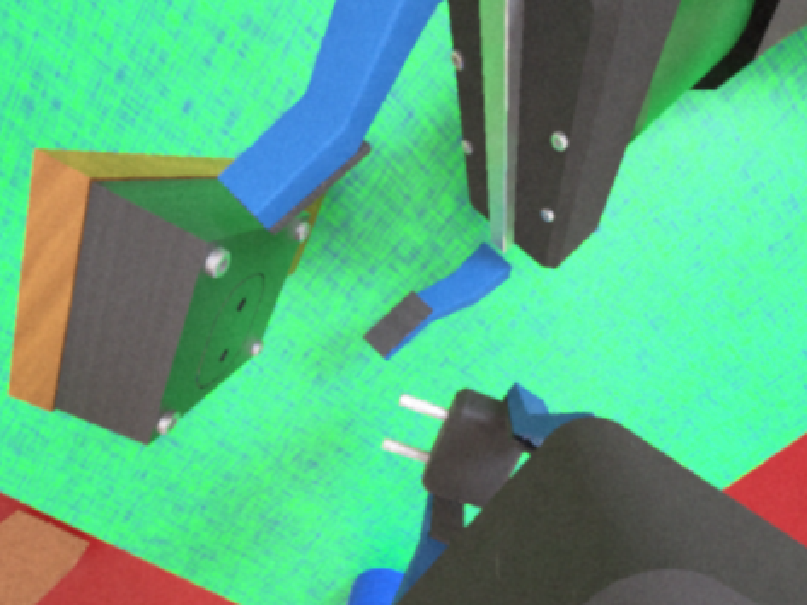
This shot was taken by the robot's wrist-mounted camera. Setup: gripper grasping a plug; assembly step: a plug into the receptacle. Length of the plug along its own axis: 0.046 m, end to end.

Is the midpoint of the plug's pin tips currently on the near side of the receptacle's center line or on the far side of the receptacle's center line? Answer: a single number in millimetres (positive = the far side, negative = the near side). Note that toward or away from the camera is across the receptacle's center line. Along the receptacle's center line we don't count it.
+1.8
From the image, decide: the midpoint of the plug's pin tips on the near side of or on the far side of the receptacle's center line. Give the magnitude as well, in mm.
1.8 mm to the far side
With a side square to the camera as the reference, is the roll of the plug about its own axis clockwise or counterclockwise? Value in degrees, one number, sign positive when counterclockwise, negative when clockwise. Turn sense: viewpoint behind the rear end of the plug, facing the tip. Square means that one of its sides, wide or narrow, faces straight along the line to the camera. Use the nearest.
+32
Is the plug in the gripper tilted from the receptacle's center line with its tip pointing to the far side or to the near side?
Far side
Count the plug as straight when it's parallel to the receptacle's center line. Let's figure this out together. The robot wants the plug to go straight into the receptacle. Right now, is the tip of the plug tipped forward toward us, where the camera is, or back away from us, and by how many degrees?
Back away from us, 5 degrees.
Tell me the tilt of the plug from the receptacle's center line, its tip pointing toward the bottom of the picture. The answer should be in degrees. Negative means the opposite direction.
+7
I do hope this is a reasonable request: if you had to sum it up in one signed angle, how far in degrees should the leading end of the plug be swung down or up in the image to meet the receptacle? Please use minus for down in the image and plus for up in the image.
+7°
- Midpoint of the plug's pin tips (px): (391, 420)
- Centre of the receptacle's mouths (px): (232, 330)
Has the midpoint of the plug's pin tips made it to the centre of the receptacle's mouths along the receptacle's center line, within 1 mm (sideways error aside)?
No
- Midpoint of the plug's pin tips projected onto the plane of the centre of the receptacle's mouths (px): (227, 342)
